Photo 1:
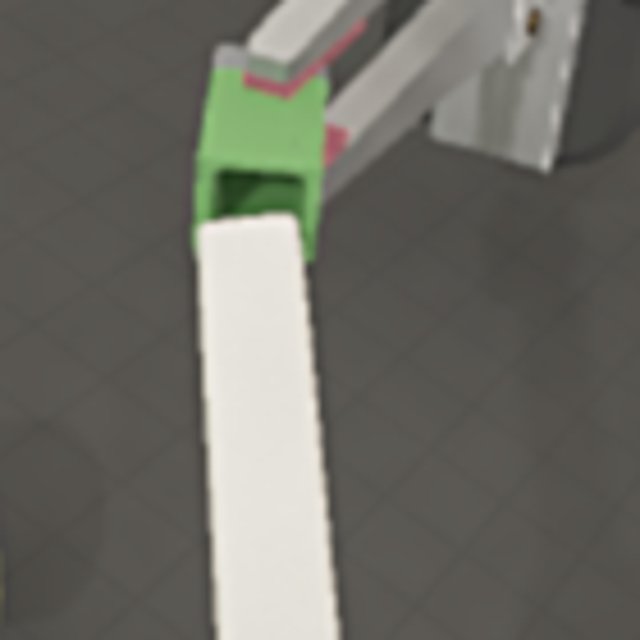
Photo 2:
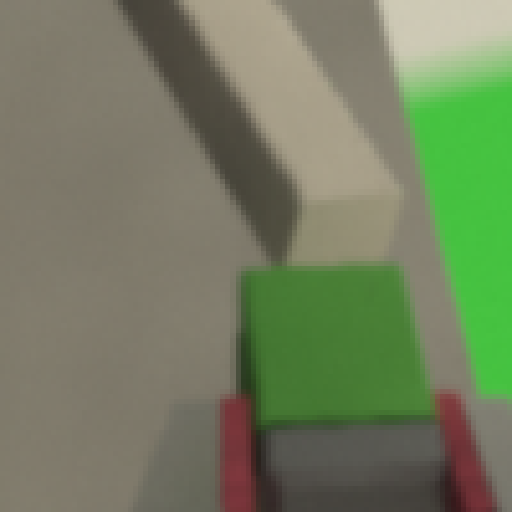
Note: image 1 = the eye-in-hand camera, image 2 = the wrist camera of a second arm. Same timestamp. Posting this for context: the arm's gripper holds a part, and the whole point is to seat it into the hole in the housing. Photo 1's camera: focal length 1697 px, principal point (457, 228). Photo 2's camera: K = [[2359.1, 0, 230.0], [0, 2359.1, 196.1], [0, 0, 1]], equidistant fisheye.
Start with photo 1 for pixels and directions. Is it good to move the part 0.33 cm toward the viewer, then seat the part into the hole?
No. That move goes the wrong way. Tilt the part's rear end 8 deg to the left and 18 deg toward the viewer, pivoting on its tip. Twist it 10 deg clockwise, as seen from its rear end. Move the part 0.33 cm away from the viewer. Then slide it straight in.

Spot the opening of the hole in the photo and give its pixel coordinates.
(257, 210)

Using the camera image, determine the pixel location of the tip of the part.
(251, 248)

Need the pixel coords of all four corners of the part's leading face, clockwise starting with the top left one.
(196, 225), (294, 214), (302, 271), (209, 281)

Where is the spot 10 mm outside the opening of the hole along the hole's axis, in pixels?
(251, 266)

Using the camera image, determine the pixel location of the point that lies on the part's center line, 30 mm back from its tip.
(271, 526)

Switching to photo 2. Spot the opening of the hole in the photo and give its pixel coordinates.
(318, 328)

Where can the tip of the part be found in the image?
(342, 239)

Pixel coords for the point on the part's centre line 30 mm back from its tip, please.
(204, 20)

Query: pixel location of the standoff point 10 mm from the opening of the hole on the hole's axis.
(304, 251)

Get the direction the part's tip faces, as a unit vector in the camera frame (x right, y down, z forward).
[0.38, 0.64, -0.67]

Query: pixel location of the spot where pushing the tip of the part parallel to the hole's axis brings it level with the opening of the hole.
(360, 327)

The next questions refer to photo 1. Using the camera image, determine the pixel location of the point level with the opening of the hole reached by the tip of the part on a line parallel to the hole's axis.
(258, 183)
